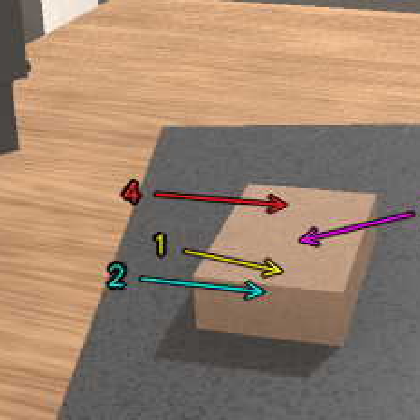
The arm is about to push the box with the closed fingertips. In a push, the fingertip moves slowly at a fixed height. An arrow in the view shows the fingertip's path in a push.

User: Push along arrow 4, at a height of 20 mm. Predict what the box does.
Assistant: It slides, and turns clockwise by about 25° (seen from above).

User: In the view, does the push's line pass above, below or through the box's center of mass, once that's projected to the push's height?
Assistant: Above it

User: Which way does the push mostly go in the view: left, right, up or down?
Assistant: right

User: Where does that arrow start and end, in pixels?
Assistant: From [155, 194] to [284, 205]
